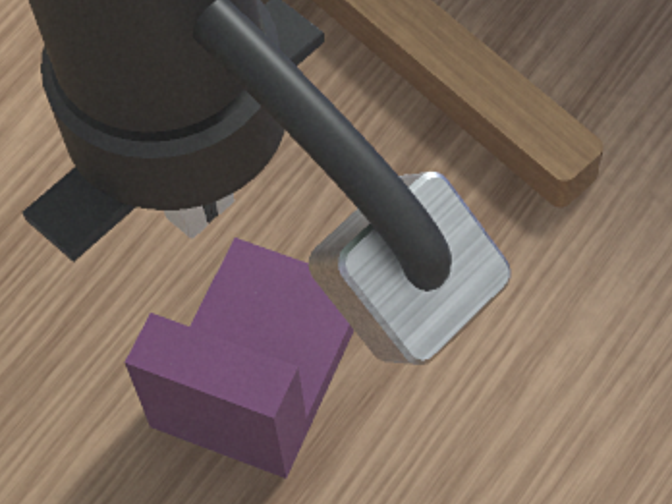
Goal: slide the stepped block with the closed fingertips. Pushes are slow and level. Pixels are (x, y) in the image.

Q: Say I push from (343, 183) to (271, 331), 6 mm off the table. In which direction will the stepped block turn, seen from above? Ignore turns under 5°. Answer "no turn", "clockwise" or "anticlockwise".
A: no turn
